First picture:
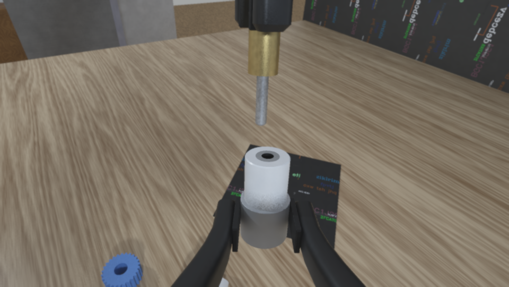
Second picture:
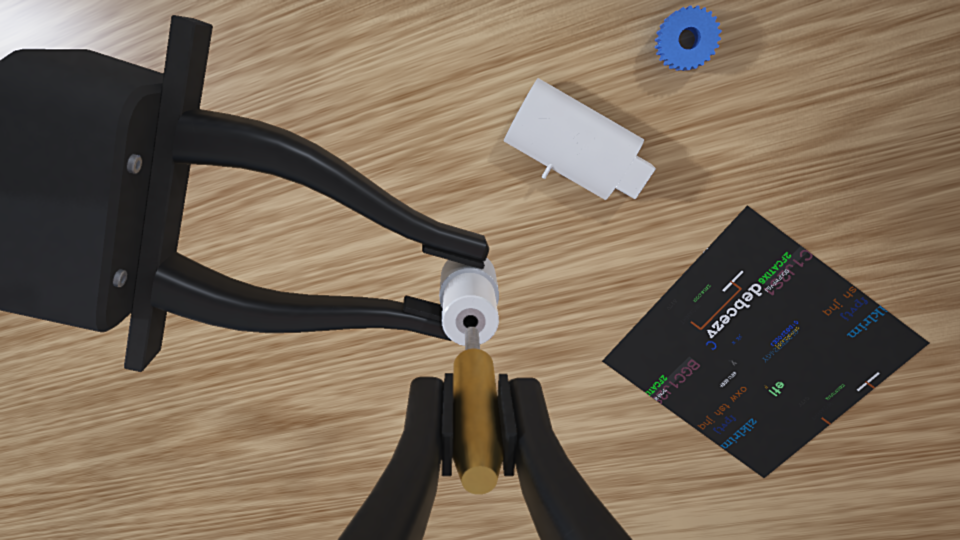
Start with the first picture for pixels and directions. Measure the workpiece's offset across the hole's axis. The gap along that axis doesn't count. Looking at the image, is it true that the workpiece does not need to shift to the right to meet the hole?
No
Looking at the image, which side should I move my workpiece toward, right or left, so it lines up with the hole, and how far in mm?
Right, 3.1 mm
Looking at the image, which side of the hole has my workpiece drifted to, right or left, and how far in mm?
Left, 3.1 mm
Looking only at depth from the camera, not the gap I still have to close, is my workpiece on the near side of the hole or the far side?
It's on the near side.
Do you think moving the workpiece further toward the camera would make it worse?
Yes
